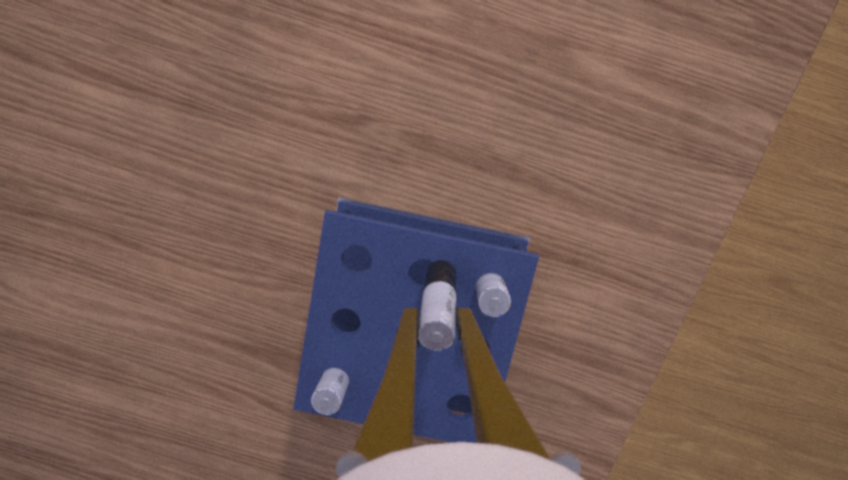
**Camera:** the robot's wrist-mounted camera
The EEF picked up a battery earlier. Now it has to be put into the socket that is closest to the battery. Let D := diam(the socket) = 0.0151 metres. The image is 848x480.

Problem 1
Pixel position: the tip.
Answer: (441, 272)
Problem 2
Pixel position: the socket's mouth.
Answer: (423, 274)
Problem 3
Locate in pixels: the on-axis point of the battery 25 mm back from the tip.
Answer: (439, 301)
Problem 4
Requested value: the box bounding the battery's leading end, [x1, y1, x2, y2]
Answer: [426, 259, 456, 285]
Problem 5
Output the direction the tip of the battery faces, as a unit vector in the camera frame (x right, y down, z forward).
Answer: [0.07, -0.42, 0.90]
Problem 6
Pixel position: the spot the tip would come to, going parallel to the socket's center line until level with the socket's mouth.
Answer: (441, 270)
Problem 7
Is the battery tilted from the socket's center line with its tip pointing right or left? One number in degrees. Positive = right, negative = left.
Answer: 1
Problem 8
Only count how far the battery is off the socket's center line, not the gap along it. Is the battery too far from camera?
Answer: No
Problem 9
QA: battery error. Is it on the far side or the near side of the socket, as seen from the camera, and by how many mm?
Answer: Near side, 2.4 mm
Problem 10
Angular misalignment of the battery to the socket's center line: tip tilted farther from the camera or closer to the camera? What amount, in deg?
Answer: 12° closer
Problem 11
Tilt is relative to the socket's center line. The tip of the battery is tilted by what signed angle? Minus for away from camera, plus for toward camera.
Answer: +12°
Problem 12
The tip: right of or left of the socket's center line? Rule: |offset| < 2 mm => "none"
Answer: right
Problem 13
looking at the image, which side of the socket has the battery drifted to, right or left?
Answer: right
